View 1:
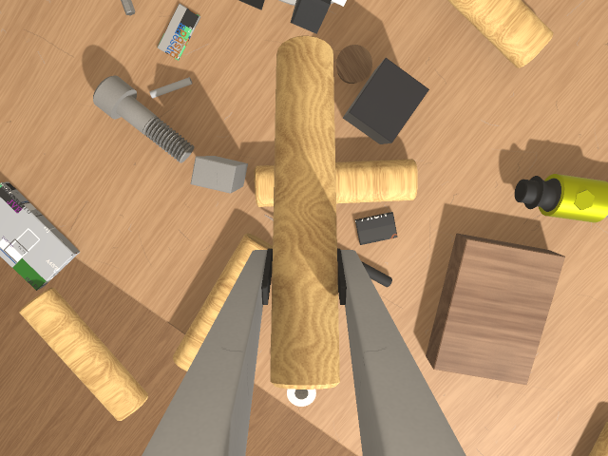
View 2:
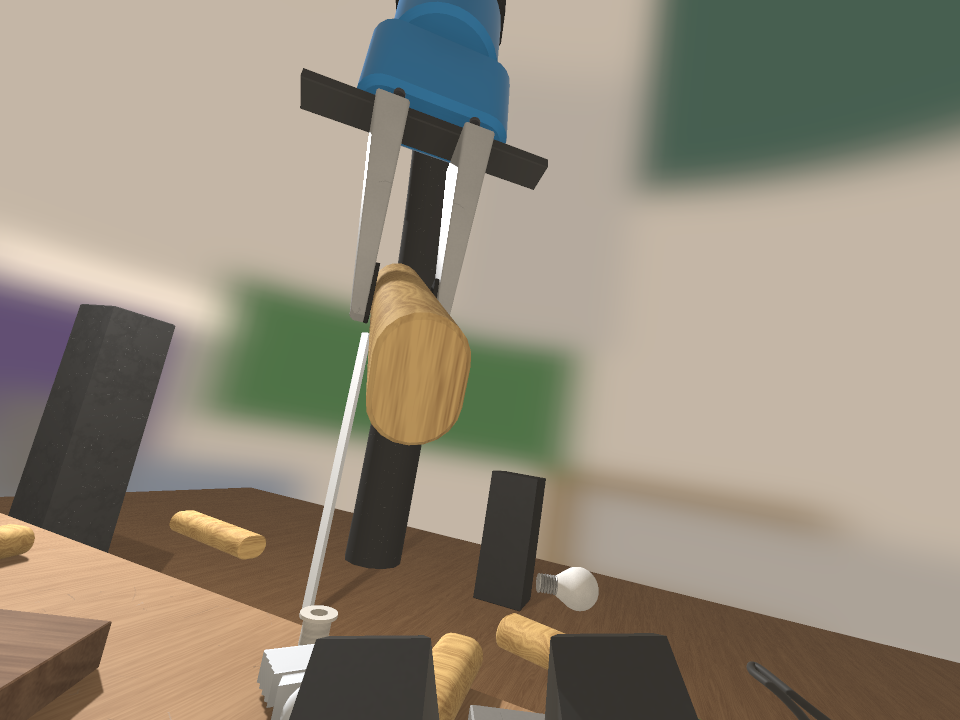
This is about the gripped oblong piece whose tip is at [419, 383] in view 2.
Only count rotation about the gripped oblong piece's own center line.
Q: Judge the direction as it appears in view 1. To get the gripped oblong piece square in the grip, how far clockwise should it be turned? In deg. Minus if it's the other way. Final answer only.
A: -5
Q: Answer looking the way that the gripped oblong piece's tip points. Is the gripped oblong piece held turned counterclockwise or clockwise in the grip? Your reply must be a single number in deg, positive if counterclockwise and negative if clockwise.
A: -5
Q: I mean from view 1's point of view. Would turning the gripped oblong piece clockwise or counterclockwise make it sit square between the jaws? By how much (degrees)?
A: 5° counterclockwise
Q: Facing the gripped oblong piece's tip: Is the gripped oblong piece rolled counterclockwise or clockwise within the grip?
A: Counterclockwise
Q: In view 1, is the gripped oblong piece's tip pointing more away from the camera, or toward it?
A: Away
